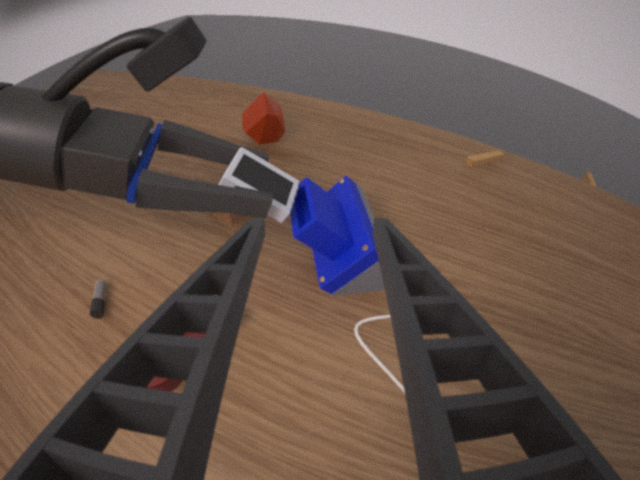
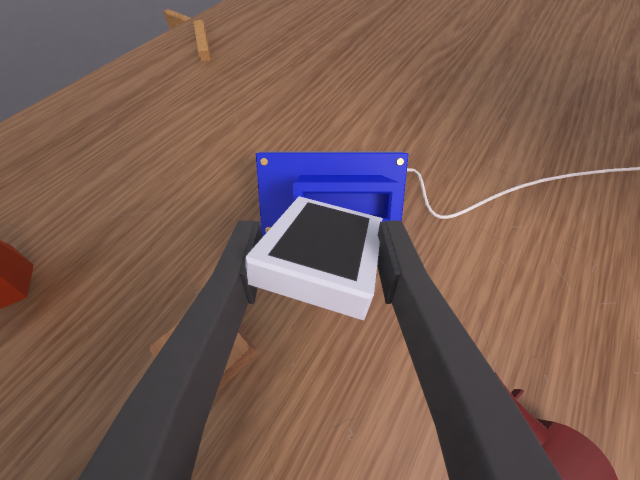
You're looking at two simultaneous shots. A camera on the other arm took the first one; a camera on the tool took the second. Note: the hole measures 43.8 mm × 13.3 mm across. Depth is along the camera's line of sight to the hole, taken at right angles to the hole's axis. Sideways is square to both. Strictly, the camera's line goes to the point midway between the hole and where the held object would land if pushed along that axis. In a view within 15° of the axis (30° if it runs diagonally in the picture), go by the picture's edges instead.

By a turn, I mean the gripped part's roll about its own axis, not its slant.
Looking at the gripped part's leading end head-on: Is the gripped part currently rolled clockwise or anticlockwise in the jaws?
Anticlockwise
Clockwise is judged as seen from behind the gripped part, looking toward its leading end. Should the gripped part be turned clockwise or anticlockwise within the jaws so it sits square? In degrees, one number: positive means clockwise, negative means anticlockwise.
-10
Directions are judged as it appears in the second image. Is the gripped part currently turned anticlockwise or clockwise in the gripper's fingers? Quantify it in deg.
Clockwise, 10°
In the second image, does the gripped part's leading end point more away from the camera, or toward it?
Away
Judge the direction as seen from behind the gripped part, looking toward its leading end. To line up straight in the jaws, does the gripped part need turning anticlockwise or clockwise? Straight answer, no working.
Anticlockwise
